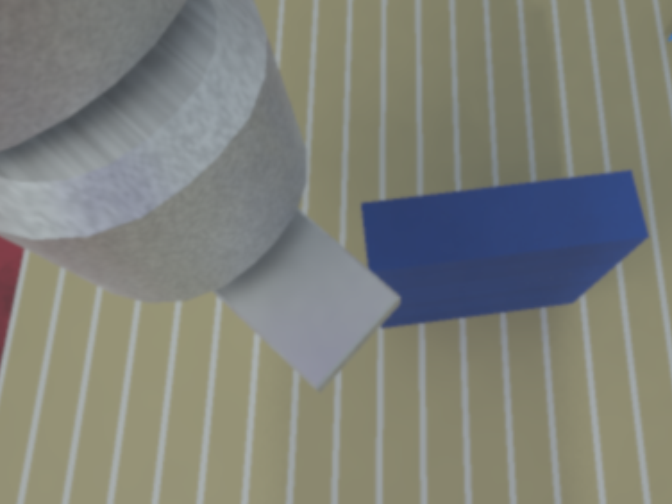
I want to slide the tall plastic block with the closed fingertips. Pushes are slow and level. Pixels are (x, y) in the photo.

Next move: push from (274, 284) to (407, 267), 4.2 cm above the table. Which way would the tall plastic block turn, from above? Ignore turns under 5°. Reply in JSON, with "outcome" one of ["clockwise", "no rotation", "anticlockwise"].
{"outcome": "no rotation"}
